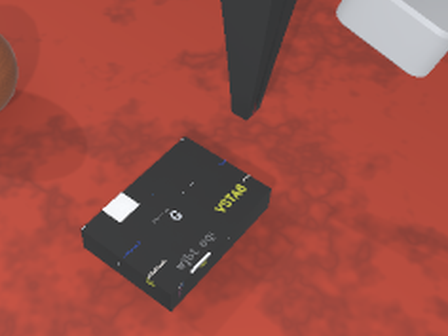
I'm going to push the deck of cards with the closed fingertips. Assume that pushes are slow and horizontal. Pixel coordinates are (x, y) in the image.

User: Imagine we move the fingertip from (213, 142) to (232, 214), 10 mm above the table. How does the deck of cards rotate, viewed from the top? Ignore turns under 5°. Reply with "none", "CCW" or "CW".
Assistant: CW
